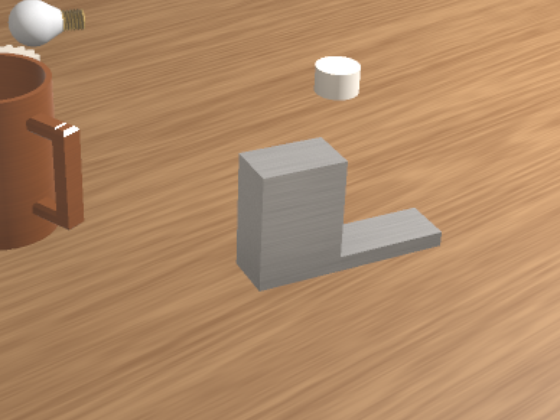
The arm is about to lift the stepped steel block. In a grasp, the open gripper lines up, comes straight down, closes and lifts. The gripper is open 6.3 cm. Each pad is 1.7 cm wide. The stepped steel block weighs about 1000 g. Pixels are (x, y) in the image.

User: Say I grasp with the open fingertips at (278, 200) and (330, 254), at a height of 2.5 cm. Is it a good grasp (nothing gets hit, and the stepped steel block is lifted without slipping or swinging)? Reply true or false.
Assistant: true
